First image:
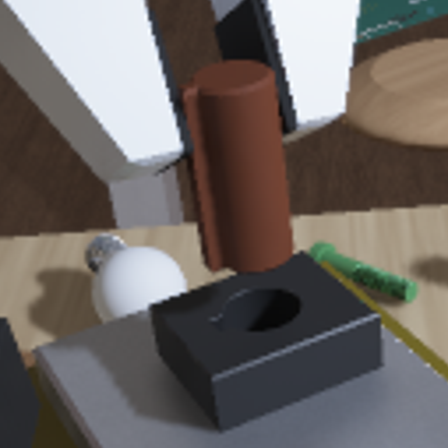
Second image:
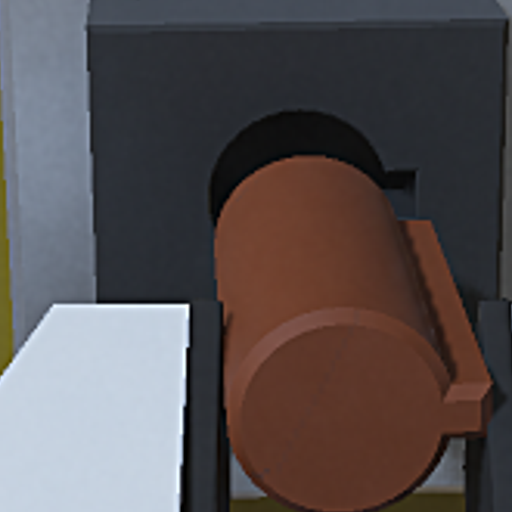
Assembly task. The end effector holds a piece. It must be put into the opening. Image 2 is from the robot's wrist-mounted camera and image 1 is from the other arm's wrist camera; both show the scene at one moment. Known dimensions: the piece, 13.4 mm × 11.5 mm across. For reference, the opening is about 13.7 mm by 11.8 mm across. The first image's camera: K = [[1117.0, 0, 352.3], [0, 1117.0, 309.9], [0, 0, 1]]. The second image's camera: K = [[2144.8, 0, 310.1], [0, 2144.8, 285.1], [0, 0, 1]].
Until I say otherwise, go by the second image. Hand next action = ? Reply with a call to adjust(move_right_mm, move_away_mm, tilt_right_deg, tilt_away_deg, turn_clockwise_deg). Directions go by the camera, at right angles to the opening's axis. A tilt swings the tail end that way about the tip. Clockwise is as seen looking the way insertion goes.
adjust(0.1, 0.1, 0, 0, 0)
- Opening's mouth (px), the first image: [261, 308]
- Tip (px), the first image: [255, 255]
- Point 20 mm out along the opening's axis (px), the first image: [245, 189]
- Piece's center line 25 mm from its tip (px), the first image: [233, 94]
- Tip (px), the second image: [306, 242]
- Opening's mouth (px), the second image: [299, 198]
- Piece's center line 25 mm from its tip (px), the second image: [337, 397]
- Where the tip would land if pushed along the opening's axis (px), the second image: [297, 197]
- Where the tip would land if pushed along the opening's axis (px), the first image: [262, 308]
